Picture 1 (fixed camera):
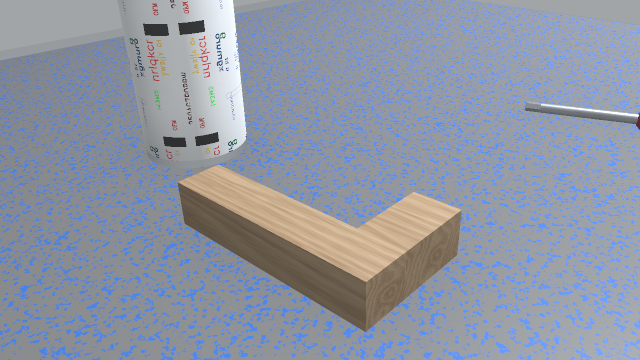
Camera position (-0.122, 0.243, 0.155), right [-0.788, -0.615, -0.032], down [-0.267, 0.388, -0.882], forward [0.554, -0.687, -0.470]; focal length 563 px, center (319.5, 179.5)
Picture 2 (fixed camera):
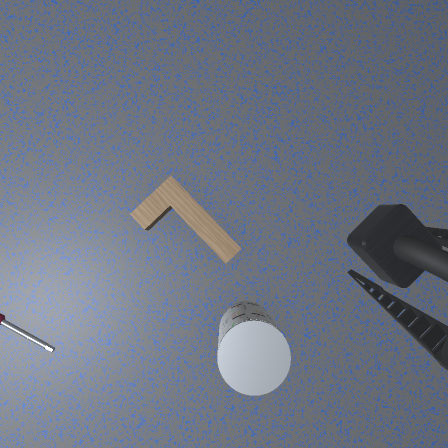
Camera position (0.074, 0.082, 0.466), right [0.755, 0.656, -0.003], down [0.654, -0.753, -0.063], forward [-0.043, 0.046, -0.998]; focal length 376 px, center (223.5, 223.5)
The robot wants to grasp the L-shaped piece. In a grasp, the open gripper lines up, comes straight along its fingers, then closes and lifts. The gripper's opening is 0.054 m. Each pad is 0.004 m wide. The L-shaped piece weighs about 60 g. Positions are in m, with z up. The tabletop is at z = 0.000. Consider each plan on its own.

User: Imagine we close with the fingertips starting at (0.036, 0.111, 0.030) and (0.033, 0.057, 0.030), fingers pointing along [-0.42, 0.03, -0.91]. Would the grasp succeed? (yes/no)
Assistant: no

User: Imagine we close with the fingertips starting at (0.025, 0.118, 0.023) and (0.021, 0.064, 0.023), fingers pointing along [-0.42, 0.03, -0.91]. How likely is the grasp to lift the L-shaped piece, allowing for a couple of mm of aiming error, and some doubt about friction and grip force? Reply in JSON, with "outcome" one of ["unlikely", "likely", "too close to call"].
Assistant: {"outcome": "too close to call"}
